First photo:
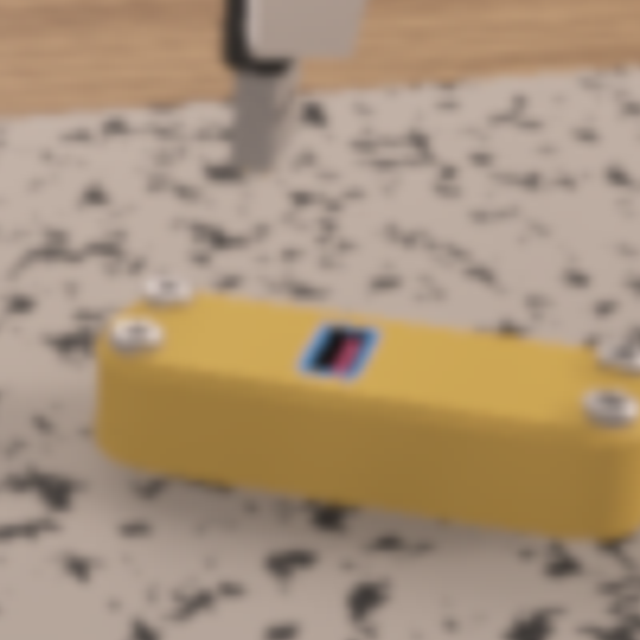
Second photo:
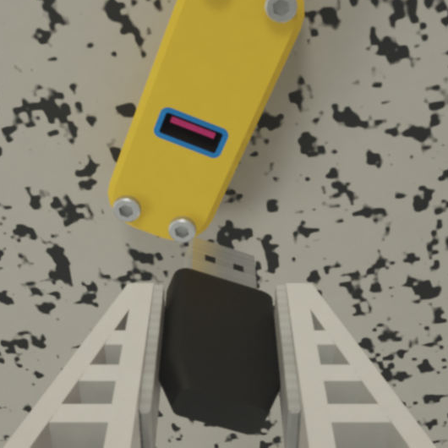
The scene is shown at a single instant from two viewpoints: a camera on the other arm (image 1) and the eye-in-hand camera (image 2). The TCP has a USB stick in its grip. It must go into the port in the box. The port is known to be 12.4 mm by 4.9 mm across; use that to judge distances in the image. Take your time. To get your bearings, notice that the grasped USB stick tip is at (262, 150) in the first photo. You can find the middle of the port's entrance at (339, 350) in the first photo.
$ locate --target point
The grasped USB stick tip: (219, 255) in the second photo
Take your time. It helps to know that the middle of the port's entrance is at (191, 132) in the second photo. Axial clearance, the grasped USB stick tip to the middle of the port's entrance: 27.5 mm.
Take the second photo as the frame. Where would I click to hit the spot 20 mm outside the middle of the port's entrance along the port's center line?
(178, 180)
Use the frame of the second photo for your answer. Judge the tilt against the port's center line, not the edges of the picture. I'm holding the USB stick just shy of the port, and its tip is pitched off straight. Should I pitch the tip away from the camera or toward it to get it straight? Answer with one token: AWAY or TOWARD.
TOWARD
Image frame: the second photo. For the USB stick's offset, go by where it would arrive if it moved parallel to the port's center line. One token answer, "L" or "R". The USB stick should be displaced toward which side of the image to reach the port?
L
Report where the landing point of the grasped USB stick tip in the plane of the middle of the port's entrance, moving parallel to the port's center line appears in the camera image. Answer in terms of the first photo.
(251, 383)
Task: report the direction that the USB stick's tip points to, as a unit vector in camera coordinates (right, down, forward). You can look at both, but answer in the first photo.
[-0.05, 0.87, 0.48]
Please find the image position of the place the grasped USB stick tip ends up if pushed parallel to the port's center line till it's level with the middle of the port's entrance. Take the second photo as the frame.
(230, 181)
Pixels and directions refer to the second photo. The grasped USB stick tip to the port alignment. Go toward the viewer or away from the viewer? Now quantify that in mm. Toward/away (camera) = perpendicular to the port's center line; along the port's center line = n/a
9.5 mm toward
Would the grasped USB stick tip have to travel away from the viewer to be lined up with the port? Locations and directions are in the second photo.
No
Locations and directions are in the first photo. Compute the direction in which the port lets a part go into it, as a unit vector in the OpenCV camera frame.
[-0.03, 0.91, 0.41]
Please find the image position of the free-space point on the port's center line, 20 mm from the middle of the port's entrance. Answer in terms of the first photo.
(349, 187)
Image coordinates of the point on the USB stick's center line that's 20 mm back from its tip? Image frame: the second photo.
(219, 325)
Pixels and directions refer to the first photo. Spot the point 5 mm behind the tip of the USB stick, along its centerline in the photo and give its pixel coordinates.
(265, 107)
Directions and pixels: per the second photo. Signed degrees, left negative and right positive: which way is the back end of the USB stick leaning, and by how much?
+4.5°
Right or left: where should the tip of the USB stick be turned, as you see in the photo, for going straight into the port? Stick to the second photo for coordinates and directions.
right
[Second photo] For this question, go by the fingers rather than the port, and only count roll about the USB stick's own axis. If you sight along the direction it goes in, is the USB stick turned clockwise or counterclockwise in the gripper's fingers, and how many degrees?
Clockwise, 20.7 degrees
